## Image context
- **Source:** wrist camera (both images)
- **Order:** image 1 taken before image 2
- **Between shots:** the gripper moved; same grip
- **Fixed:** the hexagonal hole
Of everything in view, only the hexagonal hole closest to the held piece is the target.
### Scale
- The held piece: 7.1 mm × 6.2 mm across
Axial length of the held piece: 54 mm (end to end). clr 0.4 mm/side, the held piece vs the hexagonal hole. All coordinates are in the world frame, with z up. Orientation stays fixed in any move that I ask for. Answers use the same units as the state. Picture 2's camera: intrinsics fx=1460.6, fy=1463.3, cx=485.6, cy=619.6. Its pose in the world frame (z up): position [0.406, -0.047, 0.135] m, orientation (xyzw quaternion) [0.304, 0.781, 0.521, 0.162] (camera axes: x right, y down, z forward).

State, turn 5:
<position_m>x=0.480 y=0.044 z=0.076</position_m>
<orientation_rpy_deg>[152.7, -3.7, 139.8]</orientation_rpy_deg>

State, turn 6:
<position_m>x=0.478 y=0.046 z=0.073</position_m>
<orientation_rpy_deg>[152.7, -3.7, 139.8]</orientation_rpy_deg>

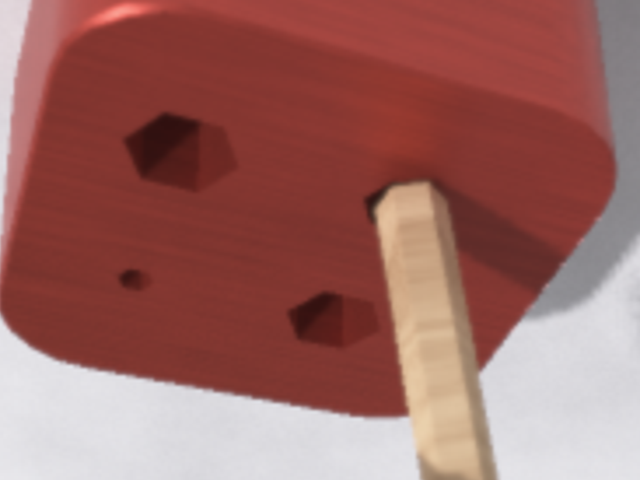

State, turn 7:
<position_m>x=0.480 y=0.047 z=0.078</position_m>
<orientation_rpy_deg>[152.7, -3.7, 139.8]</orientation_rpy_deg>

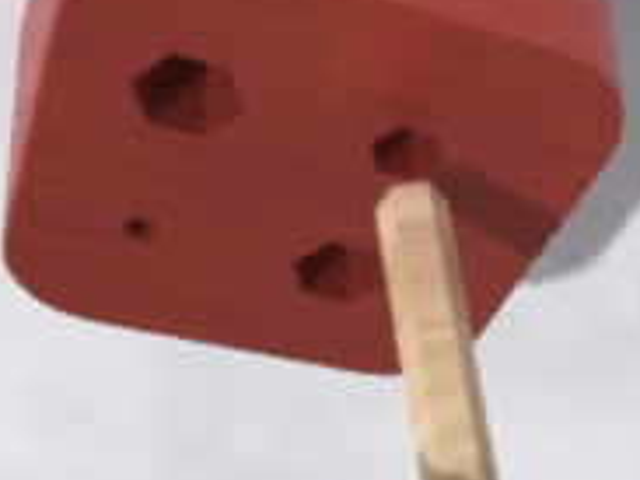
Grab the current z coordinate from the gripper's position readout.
0.078
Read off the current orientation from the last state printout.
[152.7, -3.7, 139.8]
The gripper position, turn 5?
x=0.480 y=0.044 z=0.076
